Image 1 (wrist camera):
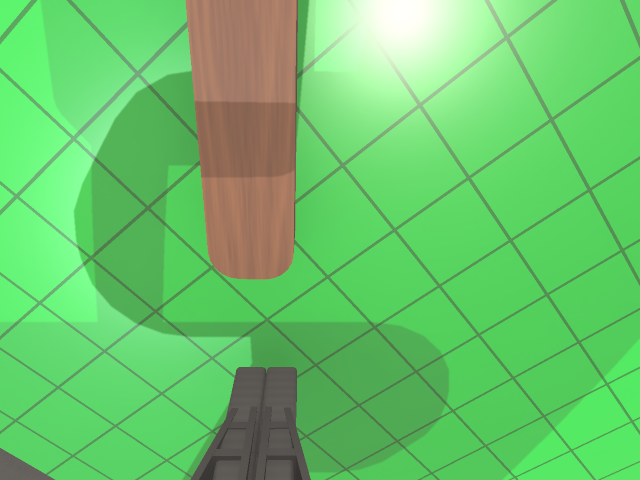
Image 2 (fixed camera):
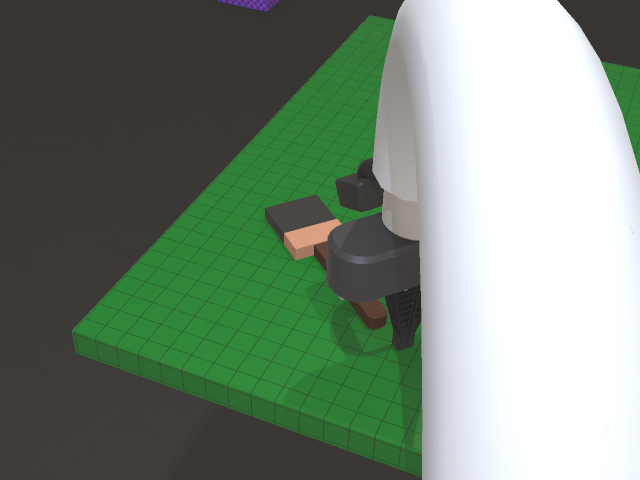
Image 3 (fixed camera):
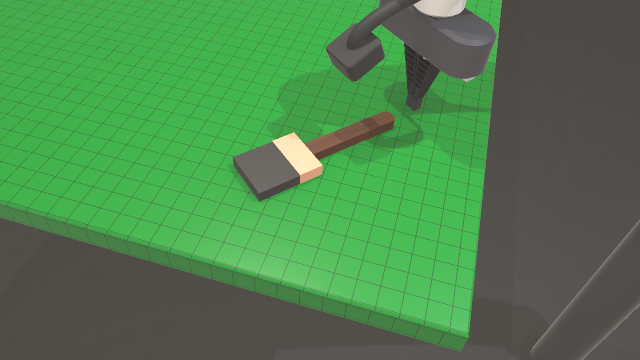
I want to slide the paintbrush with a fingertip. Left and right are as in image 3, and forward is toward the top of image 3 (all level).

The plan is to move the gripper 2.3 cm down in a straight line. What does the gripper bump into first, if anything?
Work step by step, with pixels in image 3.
Path of the gripper's tip: (412, 106) to (409, 121)
Height above the table: 0.9 cm to -1.4 cm
After 0.9 cm, a finger hits the table at (413, 110).
Answer: The table
